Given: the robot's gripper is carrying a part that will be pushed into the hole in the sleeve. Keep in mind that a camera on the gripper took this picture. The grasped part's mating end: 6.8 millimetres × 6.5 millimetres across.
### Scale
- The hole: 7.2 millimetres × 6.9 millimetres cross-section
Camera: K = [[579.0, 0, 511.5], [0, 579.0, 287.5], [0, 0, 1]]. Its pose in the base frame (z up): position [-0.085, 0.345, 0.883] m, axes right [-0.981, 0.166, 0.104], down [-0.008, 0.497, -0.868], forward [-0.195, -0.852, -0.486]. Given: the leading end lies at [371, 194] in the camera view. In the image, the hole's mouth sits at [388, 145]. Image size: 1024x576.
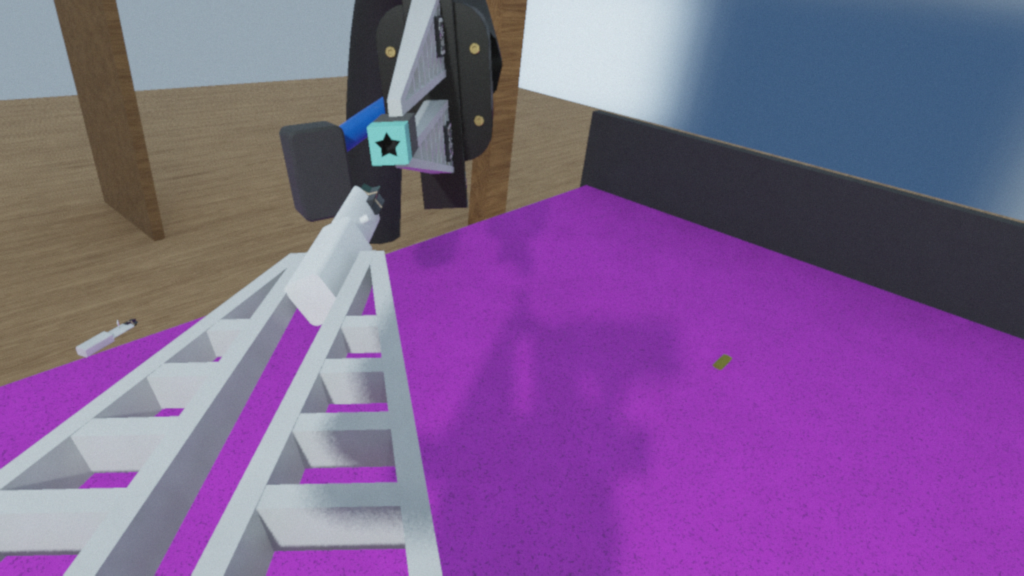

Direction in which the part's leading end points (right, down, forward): [0.00, -0.53, 0.85]
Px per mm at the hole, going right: 3.5
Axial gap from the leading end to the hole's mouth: 19.5 mm
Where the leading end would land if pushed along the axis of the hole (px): [385, 175]
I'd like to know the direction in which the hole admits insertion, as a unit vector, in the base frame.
[-0.15, -0.99, -0.06]
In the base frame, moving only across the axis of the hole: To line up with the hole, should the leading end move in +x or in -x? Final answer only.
-x
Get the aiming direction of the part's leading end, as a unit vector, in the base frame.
[-0.17, -0.99, 0.05]
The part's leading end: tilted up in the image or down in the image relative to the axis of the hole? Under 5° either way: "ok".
Up
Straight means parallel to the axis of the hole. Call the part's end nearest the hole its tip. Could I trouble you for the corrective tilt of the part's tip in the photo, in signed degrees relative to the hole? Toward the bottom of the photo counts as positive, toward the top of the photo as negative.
+6.1°
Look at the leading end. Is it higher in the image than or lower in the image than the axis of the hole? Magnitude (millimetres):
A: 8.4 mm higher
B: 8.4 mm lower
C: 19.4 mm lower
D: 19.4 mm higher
B
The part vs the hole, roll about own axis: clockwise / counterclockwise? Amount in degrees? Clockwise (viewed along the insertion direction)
24.6° counterclockwise
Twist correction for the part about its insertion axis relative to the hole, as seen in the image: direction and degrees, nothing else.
clockwise 24.6°
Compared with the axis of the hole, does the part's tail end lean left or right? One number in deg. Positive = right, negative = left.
-1.3
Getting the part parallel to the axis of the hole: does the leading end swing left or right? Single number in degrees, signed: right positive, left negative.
-1.3
